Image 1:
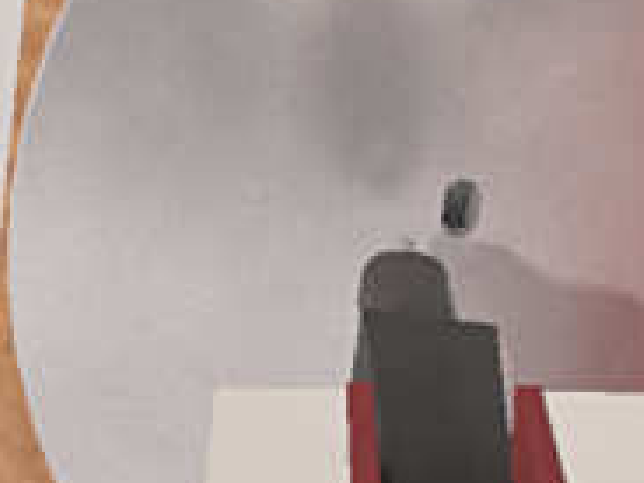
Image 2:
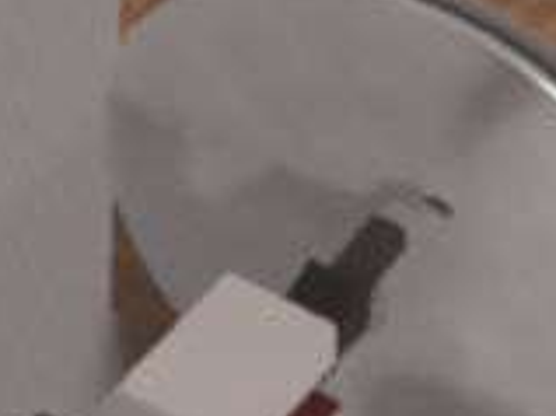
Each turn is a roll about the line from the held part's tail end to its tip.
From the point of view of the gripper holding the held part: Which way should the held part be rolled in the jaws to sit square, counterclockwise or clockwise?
counterclockwise
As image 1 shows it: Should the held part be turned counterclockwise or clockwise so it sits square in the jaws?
counterclockwise
